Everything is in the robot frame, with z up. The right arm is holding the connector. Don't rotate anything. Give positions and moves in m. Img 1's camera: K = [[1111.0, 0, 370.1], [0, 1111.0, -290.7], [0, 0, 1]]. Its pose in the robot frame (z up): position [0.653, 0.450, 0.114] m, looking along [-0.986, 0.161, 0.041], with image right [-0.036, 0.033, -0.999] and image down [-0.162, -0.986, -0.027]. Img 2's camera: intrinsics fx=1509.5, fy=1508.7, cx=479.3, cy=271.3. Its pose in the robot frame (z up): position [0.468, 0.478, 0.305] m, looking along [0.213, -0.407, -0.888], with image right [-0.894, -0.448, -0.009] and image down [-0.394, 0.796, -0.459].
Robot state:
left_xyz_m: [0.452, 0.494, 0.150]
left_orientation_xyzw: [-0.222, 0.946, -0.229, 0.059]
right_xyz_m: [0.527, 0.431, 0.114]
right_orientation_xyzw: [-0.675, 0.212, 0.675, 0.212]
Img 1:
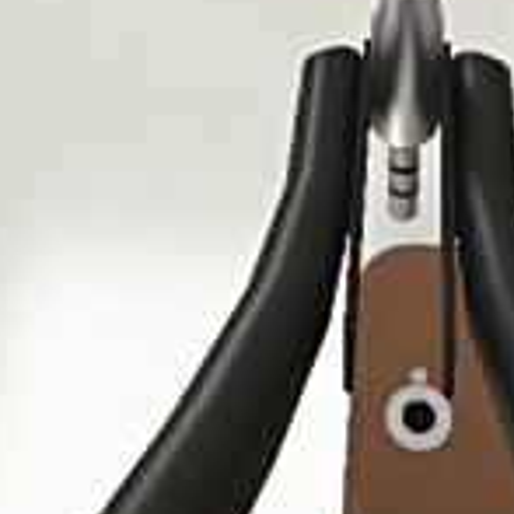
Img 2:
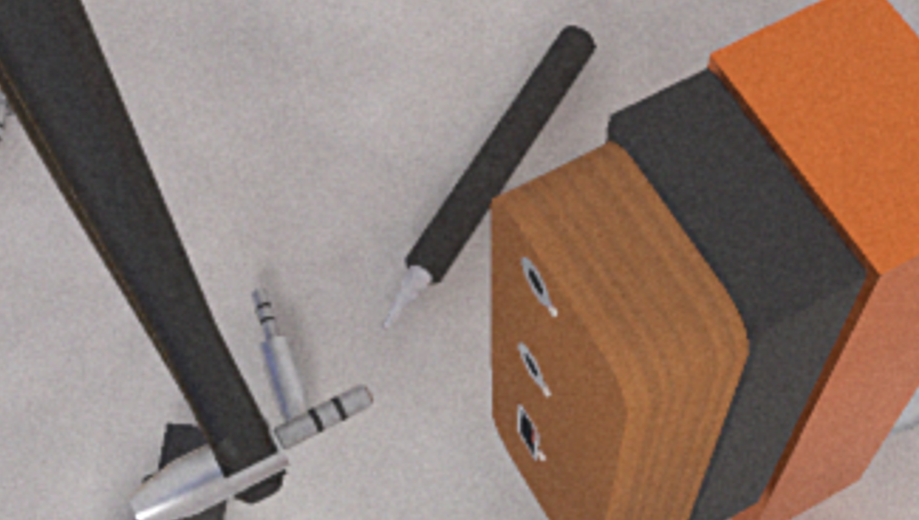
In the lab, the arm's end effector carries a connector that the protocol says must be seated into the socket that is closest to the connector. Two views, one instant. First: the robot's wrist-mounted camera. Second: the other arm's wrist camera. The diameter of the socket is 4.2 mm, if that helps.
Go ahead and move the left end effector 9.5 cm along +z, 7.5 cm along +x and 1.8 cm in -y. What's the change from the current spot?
[0.075, -0.018, 0.095]
